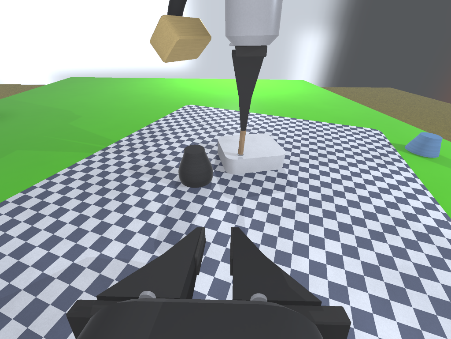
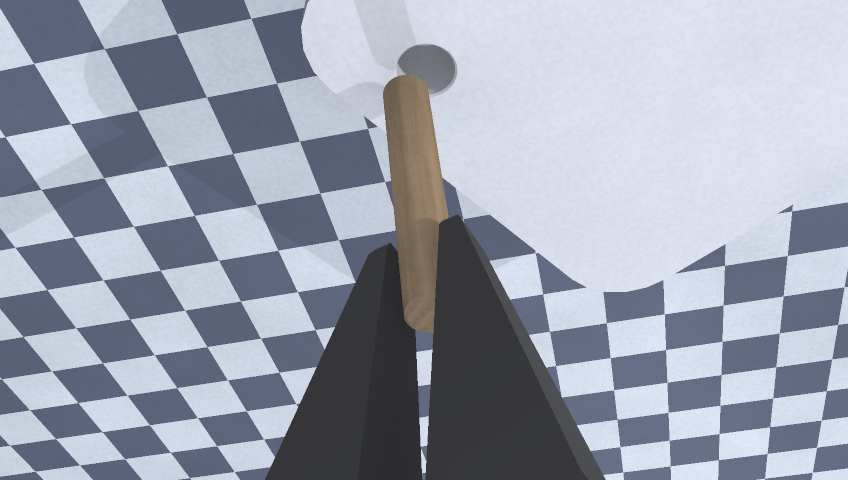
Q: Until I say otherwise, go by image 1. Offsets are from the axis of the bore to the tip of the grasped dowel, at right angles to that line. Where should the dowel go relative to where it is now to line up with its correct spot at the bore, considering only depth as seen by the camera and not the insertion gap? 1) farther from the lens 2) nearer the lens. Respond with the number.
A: 1
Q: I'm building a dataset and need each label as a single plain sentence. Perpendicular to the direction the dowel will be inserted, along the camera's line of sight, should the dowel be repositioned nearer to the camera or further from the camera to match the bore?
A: It should be repositioned further from the camera.
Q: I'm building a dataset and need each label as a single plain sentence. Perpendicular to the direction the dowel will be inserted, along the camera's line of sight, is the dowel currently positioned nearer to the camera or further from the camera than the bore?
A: It is positioned nearer to the camera.
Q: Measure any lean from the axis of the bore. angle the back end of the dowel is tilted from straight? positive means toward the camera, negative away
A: -4°
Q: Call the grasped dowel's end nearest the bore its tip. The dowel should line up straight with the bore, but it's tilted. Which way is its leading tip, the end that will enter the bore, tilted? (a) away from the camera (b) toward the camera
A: b
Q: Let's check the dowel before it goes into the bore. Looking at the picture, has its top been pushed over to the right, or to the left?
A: Right
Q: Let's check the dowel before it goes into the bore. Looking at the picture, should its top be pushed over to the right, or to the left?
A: Left
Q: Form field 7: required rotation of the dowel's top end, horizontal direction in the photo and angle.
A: Left, 2°
